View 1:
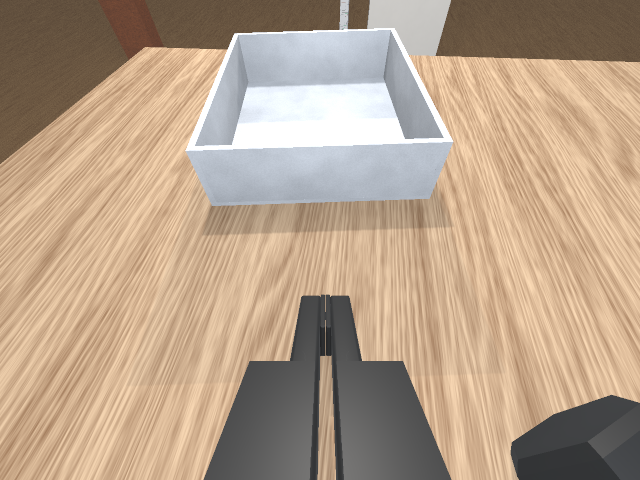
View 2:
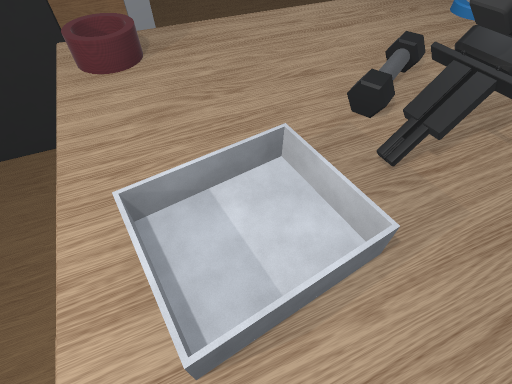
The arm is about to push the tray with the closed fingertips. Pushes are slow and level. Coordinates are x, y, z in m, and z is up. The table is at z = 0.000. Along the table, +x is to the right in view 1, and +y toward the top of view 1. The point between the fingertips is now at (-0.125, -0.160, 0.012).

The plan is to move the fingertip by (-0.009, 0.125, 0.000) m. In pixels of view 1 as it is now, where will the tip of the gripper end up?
(311, 144)

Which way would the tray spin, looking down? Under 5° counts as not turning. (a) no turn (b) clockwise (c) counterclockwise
a
